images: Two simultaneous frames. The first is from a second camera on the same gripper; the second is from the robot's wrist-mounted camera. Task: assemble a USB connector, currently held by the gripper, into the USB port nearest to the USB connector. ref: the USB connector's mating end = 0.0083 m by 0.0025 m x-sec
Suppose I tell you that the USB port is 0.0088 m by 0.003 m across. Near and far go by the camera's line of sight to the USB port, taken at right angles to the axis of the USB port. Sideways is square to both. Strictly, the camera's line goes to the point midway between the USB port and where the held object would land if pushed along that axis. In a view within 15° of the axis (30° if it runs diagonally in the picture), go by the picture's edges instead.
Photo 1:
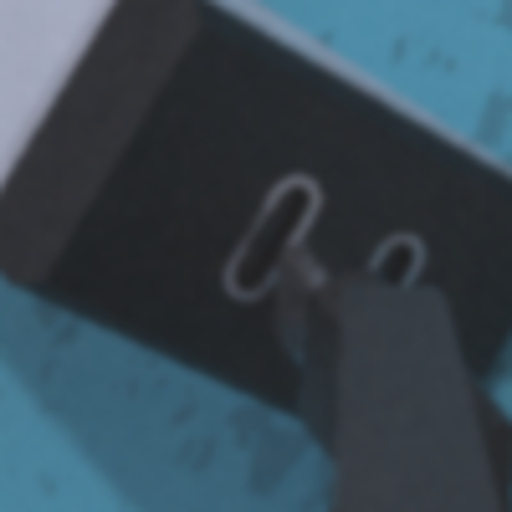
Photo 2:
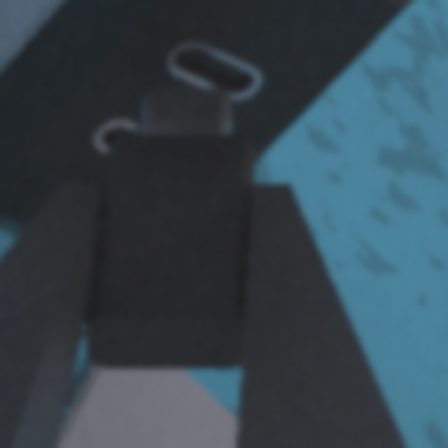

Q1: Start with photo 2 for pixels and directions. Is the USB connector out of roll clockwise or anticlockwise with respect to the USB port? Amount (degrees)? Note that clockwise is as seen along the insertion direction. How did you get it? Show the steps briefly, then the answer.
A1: Across its leading end, its midline runs from [140, 95] to [231, 95]
Matched to the USB port, that would run from [150, 74] to [221, 116]
So it's rolled about 40° anticlockwise
Answer: anticlockwise, 40°
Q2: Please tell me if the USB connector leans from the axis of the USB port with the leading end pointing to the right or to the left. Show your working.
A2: Leading end at [186, 95]
20 mm back along its center line: [172, 288]
If it were straight, that would be at [218, 284]
The difference has a component of 46.6 px to the left
At about 12.57 px/mm, that's 46.6 / 12.57 = 3.7 mm
Its rear end leans asin(3.7 / 20) = 11° that way, so its leading end points to the right
Answer: right
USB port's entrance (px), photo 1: [272, 238]
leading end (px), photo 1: [289, 289]
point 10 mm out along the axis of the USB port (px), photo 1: [340, 294]
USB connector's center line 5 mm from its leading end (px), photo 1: [323, 329]
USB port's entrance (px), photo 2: [214, 70]
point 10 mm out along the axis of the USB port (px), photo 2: [231, 156]
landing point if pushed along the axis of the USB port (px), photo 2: [182, 74]
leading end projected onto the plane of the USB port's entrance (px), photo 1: [273, 275]
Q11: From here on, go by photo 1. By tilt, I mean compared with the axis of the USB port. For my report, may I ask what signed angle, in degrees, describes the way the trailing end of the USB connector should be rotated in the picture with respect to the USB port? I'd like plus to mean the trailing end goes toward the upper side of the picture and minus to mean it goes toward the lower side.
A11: +7°
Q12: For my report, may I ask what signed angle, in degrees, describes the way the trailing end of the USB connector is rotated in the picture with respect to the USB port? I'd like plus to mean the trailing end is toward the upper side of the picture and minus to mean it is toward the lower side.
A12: -7°
